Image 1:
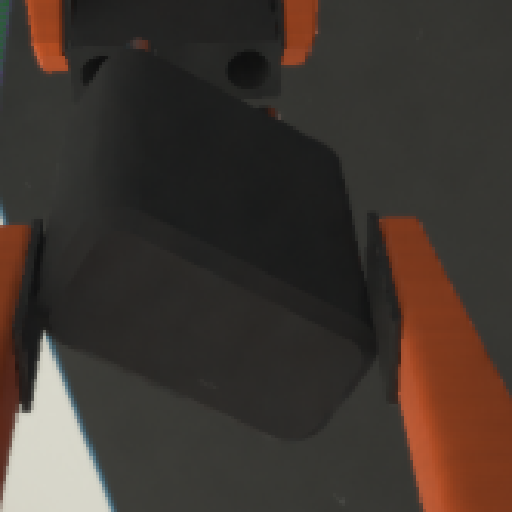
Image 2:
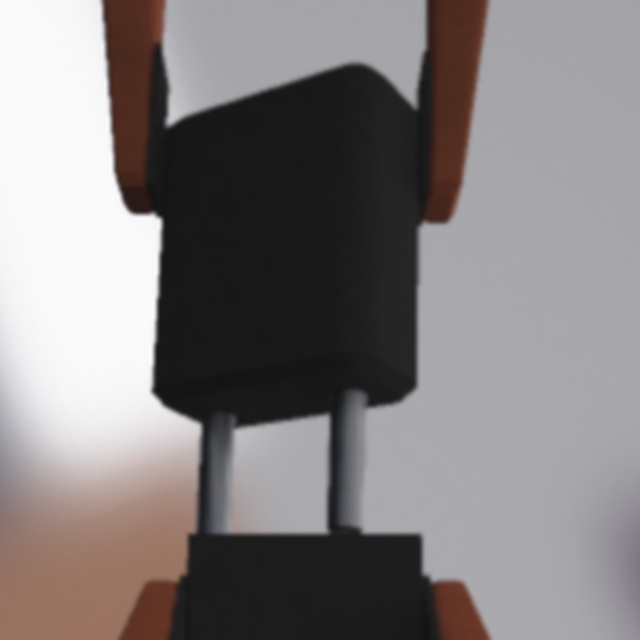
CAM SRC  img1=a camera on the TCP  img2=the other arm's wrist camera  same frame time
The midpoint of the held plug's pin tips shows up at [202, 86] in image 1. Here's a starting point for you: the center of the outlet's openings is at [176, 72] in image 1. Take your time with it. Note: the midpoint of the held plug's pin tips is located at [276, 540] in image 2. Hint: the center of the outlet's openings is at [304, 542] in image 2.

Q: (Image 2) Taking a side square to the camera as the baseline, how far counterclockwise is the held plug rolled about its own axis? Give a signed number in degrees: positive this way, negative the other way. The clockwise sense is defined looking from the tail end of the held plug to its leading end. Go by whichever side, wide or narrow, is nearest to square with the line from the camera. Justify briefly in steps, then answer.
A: Across its leading end, its midline runs from [198, 547] to [360, 532]
Square to the camera, that would run from [180, 536] to [372, 543]
So it's rolled about 33° clockwise
So: -33
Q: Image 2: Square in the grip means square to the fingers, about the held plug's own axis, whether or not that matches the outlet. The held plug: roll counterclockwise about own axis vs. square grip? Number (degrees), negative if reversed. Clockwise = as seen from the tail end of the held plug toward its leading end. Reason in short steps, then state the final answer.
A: Across its leading end, its midline runs from [198, 547] to [360, 532]
Square in the fingers, that would run from [180, 537] to [372, 543]
So it's rolled about 31° clockwise
So: -31
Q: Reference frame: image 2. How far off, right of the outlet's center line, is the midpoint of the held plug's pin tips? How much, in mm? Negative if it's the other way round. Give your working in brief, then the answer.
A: Leading end at [276, 540], outlet at [304, 542]
Gap along the axis ≈ 0.7 mm
Pushed straight in, it lands at [276, 546]
Its miss has a component of 28.6 px left
Scale that way ≈ 8.34 px/mm
Offset = 28.6 / 8.34 = 3.4 mm
So: -3.4
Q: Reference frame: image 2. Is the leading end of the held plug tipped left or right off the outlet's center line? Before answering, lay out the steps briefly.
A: Leading end at [276, 540]
50 mm back along its center line: [289, 163]
If it were straight, that would be at [278, 174]
The difference has a component of 11.2 px right
At about 7.68 px/mm, that's 11.2 / 7.68 = 1.5 mm
Its tail end leans asin(1.5 / 50) = 2° that way, so its leading end points left
So: left
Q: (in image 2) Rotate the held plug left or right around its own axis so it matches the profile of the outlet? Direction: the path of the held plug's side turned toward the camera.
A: right
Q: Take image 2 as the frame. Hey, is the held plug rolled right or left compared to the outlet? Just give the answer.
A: left
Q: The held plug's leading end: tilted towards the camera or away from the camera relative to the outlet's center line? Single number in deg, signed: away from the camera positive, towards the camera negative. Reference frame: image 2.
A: 3
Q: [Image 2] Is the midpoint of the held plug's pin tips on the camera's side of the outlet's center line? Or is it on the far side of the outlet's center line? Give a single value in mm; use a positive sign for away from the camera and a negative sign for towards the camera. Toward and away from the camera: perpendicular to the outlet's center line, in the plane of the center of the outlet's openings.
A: 1.8
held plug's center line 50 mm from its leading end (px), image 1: [207, 301]
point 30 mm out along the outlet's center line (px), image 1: [182, 198]
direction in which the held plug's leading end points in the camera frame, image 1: [-0.02, -0.47, 0.88]
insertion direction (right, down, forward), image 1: [-0.05, -0.52, 0.85]
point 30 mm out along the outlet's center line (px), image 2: [304, 312]
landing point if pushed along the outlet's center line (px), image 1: [202, 83]
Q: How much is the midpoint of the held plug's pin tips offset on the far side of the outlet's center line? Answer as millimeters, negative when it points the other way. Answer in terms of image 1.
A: 1.9
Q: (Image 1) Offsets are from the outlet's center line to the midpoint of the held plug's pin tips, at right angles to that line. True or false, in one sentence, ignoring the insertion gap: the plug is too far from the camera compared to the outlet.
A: True, it is too far from the camera.
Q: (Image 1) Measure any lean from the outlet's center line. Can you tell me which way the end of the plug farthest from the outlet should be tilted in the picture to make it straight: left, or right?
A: Right
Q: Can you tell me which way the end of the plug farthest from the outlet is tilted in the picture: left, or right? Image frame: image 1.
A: Left
